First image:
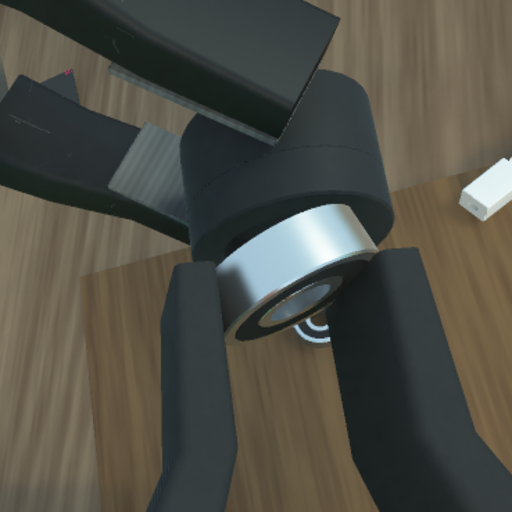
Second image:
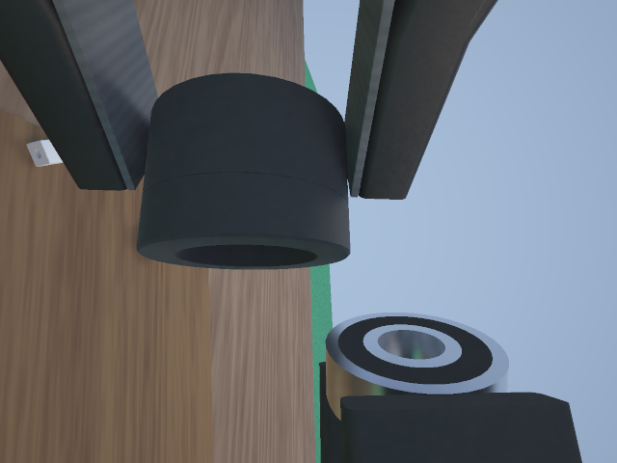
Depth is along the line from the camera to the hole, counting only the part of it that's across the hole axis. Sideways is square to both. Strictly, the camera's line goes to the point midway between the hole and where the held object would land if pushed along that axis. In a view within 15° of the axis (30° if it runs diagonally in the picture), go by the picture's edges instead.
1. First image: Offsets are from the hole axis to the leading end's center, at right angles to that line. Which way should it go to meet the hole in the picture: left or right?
Right
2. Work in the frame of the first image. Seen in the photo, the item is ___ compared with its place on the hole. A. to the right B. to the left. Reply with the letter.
B
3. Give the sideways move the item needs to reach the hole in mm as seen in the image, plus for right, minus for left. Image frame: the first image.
+3 mm
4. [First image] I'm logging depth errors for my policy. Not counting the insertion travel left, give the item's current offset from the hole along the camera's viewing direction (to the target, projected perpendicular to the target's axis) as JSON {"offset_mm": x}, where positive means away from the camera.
{"offset_mm": -26}
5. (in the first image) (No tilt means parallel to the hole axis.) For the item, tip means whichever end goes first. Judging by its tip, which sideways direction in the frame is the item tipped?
Left
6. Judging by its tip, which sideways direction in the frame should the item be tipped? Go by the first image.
Right
